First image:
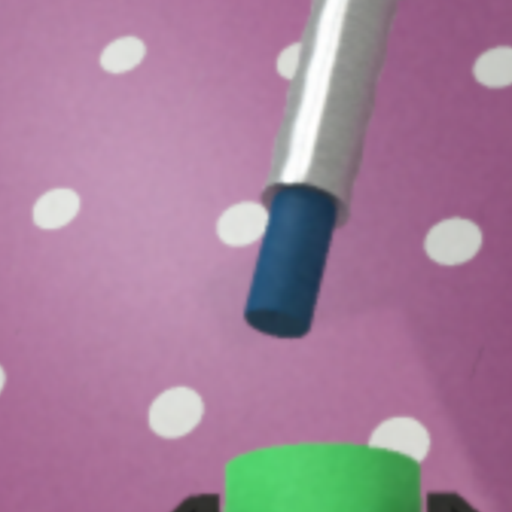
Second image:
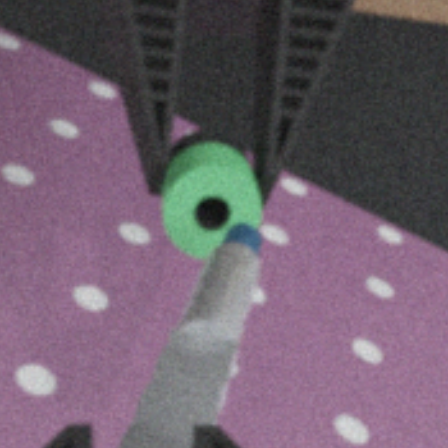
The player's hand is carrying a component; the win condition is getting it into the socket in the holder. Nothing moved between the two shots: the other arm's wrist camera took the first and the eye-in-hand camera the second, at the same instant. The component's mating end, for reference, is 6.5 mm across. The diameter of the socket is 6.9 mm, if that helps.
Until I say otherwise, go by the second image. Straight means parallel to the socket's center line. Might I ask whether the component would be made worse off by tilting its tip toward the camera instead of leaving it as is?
No
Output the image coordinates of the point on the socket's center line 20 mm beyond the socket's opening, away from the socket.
(219, 256)
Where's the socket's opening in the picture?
(212, 213)
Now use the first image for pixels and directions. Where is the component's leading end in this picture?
(276, 324)
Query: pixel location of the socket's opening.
(322, 470)
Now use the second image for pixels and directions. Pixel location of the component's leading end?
(243, 239)
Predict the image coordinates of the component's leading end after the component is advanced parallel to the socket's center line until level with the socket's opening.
(236, 211)
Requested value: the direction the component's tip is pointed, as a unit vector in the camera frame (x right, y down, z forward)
[0.23, -0.50, 0.84]
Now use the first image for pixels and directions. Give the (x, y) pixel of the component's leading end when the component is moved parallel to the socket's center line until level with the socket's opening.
(276, 467)
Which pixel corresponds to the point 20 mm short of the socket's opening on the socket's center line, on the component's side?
(320, 268)
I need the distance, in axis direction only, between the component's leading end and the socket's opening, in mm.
13.9
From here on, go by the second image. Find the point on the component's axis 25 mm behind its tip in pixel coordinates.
(219, 301)
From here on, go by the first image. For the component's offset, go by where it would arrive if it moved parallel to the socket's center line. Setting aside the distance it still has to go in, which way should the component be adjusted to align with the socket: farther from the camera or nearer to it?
Farther
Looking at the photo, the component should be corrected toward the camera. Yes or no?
No
